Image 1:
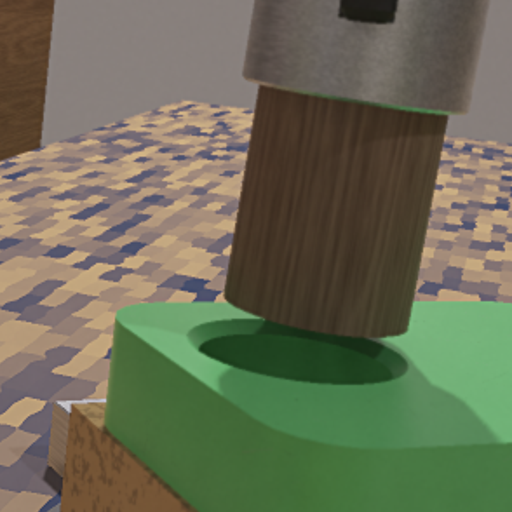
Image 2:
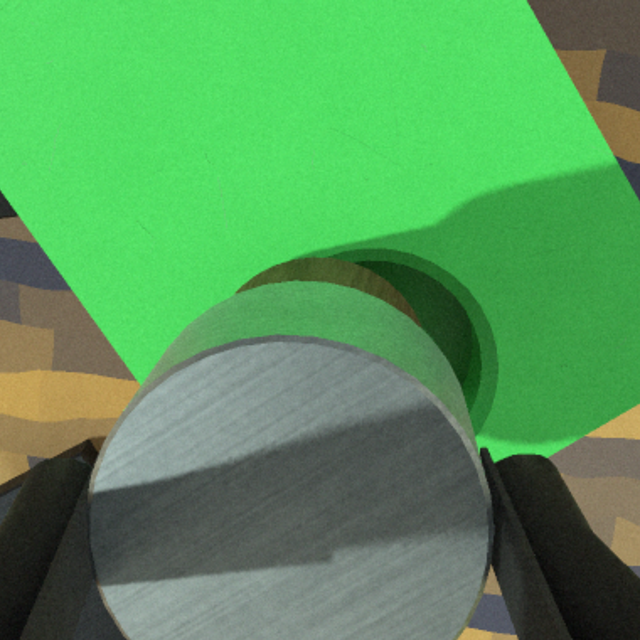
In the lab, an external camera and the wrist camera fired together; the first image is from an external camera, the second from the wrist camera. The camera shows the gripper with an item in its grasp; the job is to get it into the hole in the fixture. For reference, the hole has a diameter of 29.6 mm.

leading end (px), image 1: (314, 311)
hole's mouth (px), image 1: (296, 349)
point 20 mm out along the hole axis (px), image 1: (313, 221)
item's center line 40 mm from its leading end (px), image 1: (360, 57)
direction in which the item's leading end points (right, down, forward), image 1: [-0.15, 0.98, 0.15]
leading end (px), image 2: (317, 368)
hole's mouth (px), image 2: (371, 373)
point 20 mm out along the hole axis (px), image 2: (377, 420)
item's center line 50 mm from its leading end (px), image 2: (295, 494)
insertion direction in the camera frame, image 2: [0.02, -0.33, 0.94]
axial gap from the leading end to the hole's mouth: 5 mm
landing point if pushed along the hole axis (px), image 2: (317, 359)
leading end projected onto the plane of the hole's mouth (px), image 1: (311, 339)
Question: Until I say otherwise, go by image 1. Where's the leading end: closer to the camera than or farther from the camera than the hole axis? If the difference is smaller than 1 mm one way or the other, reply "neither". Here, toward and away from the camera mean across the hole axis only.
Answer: farther
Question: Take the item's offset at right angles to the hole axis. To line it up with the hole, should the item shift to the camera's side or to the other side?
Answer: the camera's side
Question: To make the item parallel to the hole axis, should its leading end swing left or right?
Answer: right
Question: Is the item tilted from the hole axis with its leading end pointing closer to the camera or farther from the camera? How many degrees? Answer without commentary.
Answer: closer, 2°
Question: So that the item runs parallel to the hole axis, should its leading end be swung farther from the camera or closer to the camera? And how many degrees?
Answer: farther, 2°
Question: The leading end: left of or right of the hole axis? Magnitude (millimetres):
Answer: right, 2 mm
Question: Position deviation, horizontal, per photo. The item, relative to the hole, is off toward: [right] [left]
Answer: Right
